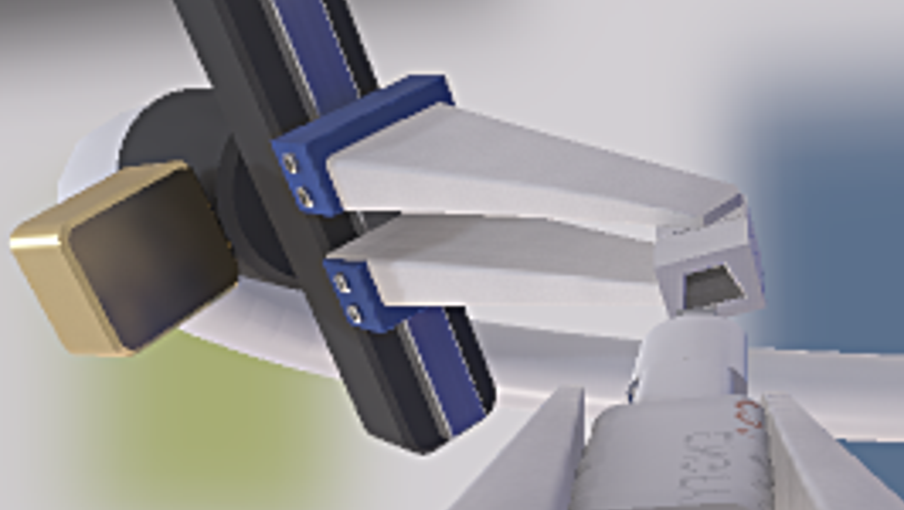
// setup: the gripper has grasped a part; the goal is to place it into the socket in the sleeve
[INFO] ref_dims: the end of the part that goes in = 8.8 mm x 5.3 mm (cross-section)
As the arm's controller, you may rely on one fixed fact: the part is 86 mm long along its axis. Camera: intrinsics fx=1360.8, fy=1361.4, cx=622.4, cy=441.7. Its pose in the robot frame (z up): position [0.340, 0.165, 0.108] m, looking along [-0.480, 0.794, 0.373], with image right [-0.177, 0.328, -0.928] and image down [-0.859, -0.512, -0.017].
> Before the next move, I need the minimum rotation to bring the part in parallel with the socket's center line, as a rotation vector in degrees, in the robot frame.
[0, 3, -11]
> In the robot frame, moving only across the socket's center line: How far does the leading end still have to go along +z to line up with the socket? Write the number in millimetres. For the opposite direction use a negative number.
-1
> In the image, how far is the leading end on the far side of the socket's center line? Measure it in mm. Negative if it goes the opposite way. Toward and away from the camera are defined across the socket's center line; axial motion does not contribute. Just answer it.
-3
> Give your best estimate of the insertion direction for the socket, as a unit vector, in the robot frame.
[0.00, 0.96, 0.29]
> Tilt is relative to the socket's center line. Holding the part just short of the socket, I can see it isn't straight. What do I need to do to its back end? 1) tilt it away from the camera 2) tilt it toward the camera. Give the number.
1
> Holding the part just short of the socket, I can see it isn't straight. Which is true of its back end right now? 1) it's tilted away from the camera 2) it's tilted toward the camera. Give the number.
2
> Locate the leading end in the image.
(697, 325)
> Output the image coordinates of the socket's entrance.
(710, 287)
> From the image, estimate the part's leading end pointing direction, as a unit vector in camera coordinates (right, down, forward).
[0.09, -0.31, 0.95]
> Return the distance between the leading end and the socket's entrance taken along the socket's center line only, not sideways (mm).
21 mm
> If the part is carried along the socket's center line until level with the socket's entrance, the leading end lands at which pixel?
(697, 269)
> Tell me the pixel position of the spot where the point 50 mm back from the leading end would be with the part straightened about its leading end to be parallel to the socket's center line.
(696, 507)
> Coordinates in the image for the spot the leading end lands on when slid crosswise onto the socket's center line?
(711, 345)
